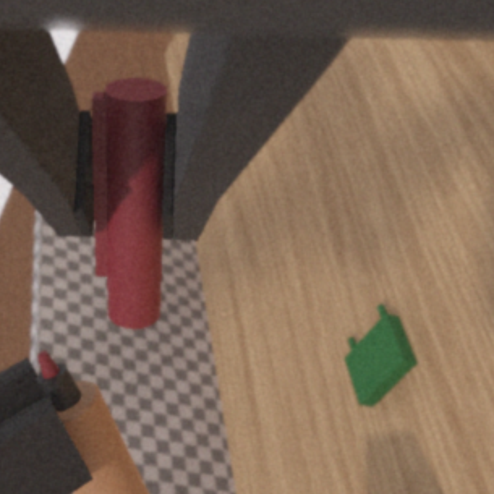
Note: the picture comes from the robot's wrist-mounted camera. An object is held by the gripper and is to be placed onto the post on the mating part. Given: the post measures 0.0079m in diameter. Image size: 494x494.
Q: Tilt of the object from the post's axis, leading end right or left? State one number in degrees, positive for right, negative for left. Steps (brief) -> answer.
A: Leading end at (134, 313)
50 mm back along its center line: (135, 90)
If it were straight, that would be at (37, 95)
The difference has a component of 83.5 px right
At about 5.37 px/mm, that's 83.5 / 5.37 = 15.5 mm
Its back end leans asin(15.5 / 50) = 18° that way, so its leading end points left
So: -18
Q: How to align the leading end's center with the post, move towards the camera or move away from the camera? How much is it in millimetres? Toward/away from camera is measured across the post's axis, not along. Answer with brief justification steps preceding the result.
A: Leading end at (134, 313), post at (41, 353)
Gap along the axis ≈ 2.7 mm
Pushed straight on, it lands at (138, 324)
Its miss has a component of 15.6 px towards the camera
Scale that way ≈ 2.01 px/mm
Offset = 15.6 / 2.01 = 7.8 mm
So: away, 7.8 mm
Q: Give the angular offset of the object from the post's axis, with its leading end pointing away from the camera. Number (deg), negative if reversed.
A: 16
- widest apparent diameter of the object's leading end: 53 px
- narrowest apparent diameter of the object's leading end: 32 px
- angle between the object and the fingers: 46 degrees
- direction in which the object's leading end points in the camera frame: [-0.01, 0.85, 0.52]
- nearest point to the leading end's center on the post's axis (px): (36, 343)
